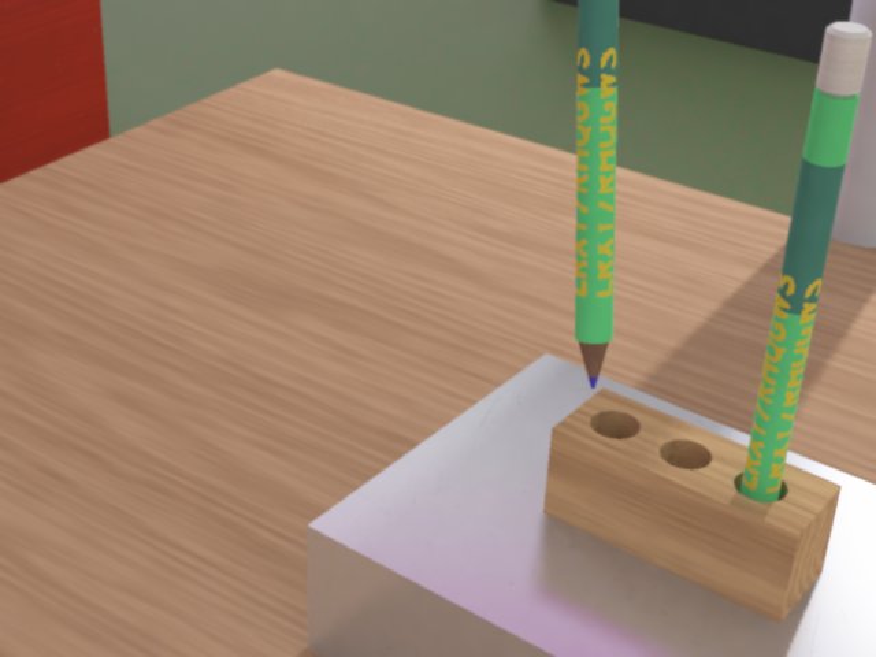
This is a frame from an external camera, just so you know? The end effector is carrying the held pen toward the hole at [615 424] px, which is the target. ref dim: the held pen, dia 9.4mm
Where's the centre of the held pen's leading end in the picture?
x=593, y=388
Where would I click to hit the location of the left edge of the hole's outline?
x=589, y=421
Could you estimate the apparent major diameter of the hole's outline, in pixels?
51
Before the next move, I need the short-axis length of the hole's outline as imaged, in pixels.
28
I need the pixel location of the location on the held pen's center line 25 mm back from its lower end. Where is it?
x=594, y=291
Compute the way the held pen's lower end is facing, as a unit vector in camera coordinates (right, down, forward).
[0.02, 0.96, 0.27]
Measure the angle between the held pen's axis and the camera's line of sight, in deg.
72.0
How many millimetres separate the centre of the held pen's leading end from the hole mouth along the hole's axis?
19 mm
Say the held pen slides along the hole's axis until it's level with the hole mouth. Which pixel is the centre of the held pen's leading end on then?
x=585, y=450
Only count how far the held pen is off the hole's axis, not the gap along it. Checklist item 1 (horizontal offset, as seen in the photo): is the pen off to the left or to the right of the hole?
Left
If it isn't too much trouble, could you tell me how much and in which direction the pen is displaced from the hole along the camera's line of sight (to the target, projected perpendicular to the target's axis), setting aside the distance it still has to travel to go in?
14 mm toward the camera
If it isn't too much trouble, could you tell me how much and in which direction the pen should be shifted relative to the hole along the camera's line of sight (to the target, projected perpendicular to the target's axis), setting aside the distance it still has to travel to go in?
14 mm away from the camera
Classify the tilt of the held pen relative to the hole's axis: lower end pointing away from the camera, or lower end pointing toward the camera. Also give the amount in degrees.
13.8 degrees toward
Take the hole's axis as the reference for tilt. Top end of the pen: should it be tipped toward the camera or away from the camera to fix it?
toward
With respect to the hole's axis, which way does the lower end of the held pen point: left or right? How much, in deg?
5.7 degrees right
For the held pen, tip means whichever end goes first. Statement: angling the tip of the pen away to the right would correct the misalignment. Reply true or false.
false
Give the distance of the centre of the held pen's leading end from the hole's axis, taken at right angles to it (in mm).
15
